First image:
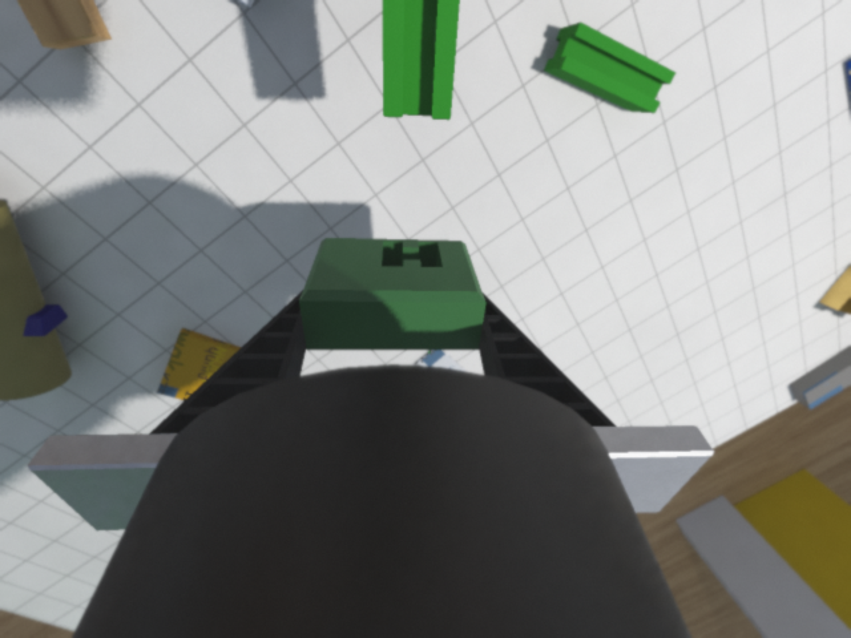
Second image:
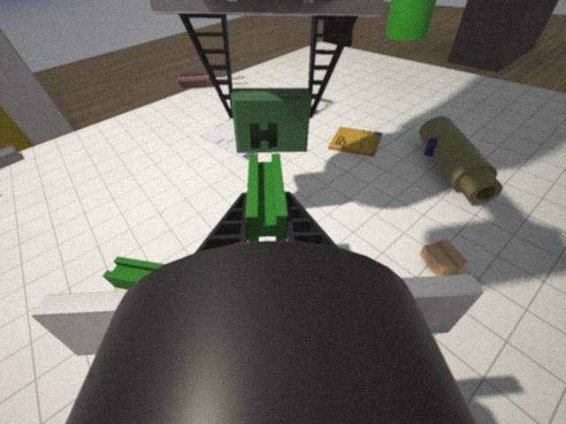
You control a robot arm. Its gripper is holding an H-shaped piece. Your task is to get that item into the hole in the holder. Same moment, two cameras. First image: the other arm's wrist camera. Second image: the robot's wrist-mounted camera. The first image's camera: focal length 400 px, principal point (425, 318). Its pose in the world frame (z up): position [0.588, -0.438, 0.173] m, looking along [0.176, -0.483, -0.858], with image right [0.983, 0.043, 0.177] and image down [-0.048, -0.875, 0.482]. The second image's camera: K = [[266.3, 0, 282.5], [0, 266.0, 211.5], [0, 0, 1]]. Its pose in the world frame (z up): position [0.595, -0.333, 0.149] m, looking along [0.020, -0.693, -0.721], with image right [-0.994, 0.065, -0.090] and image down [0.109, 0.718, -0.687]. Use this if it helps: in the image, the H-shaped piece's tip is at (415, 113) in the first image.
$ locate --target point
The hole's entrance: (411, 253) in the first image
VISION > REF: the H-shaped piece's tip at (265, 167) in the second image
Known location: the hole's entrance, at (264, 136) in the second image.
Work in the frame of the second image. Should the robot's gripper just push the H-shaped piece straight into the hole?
Yes. It's lined up and straight, so push it straight in.
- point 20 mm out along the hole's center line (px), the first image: (413, 181)
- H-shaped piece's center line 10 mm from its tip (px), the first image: (417, 62)
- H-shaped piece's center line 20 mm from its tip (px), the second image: (265, 190)
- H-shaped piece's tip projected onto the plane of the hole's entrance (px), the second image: (264, 136)
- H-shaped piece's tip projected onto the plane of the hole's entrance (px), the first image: (411, 253)
